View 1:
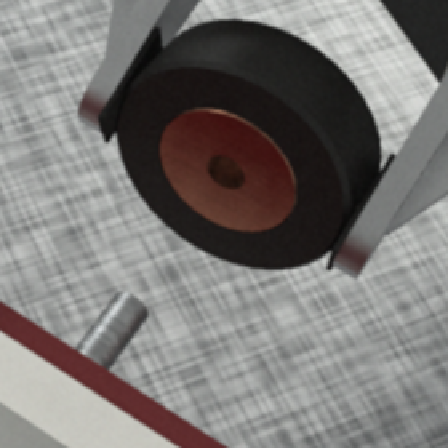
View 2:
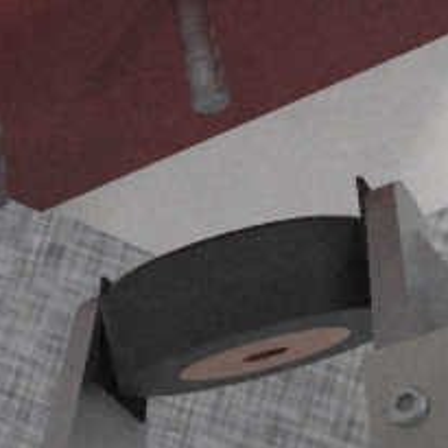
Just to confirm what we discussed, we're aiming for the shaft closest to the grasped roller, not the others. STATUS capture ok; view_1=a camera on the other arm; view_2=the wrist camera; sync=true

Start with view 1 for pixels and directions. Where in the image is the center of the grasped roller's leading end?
(225, 172)

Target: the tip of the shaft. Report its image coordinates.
(131, 305)

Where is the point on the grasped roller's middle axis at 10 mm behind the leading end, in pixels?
(254, 135)

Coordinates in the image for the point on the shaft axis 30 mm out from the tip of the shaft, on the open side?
(233, 168)

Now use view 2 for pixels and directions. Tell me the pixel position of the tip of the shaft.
(211, 103)

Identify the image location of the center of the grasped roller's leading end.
(240, 266)

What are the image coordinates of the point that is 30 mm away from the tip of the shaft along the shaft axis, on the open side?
(251, 291)

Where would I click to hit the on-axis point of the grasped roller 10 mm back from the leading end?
(260, 338)

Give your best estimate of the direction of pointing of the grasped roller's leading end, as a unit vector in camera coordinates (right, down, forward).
[-0.23, -0.89, 0.38]

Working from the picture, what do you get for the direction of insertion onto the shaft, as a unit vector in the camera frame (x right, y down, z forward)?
[-0.16, -0.86, 0.49]

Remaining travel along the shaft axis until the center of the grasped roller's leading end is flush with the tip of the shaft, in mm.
27.1 mm

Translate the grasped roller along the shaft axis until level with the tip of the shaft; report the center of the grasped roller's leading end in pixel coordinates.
(204, 97)

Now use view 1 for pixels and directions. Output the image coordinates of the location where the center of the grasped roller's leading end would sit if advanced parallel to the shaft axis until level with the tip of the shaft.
(132, 297)

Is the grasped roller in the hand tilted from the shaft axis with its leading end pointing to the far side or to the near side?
near side

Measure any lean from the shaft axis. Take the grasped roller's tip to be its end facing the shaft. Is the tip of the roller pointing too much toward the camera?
Yes

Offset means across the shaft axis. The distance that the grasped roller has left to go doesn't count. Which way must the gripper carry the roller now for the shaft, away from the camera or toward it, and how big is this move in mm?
Away from the camera, 2.2 mm.

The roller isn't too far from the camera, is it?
No, it isn't.
